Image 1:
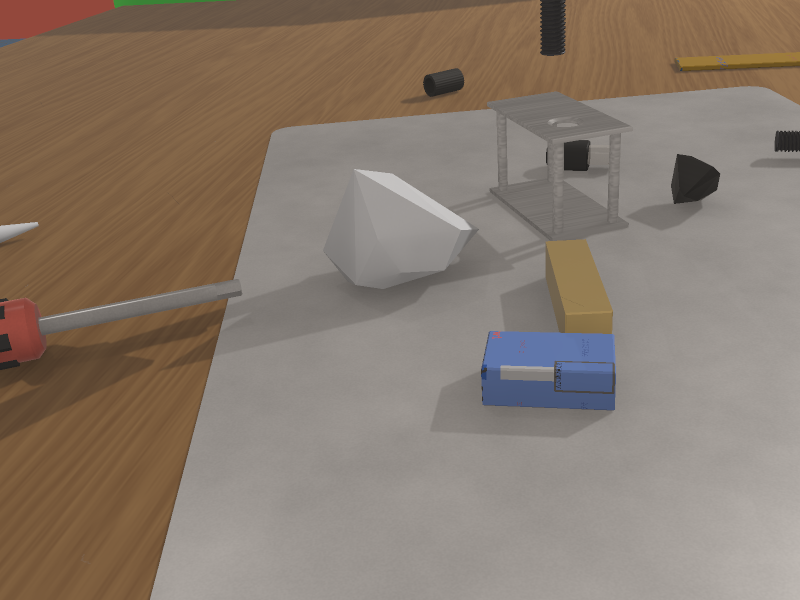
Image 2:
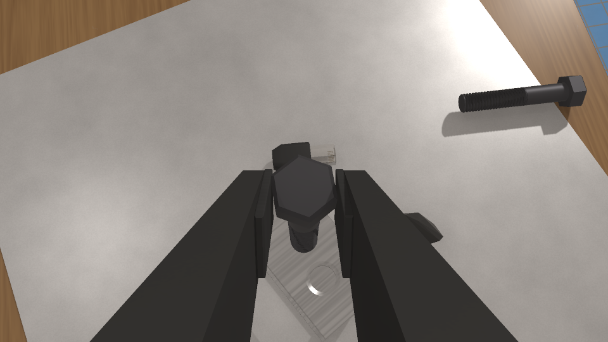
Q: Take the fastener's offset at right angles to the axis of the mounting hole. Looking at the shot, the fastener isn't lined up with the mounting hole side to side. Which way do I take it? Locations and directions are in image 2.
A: Right
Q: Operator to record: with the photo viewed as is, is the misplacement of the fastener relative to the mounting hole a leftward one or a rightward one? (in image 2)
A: Leftward
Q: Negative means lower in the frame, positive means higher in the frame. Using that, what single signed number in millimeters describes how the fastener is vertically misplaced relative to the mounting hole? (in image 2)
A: +13 mm
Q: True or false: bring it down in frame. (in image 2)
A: True
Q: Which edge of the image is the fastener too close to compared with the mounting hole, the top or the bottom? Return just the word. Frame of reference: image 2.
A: top
